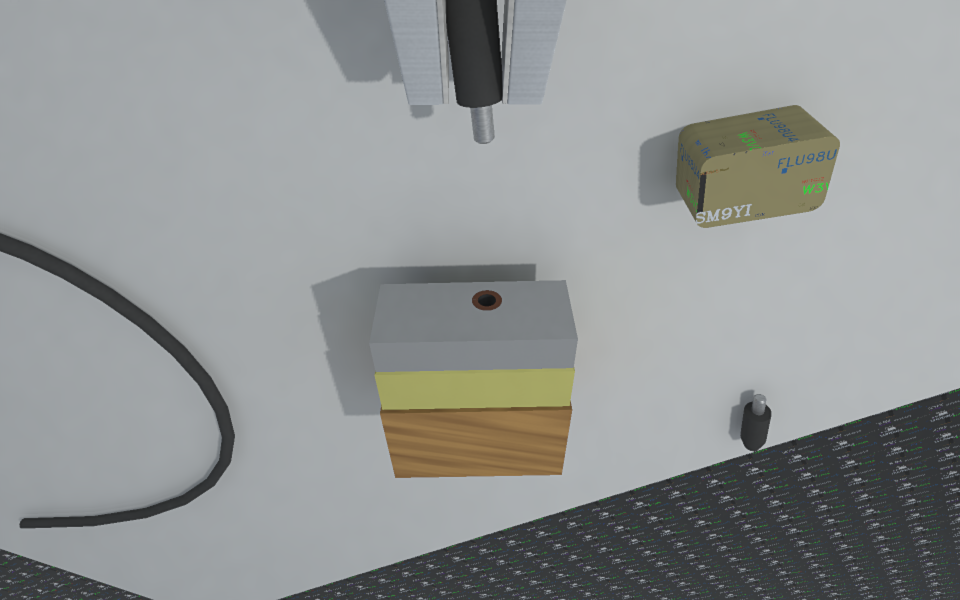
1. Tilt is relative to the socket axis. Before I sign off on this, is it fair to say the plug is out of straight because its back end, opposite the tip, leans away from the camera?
Yes

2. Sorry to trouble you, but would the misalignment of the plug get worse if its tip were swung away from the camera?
No

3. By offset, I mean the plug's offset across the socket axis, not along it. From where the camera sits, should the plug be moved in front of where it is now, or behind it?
behind

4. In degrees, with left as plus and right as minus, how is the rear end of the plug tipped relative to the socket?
+5°

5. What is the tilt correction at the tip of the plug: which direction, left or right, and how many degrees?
Left, 5°
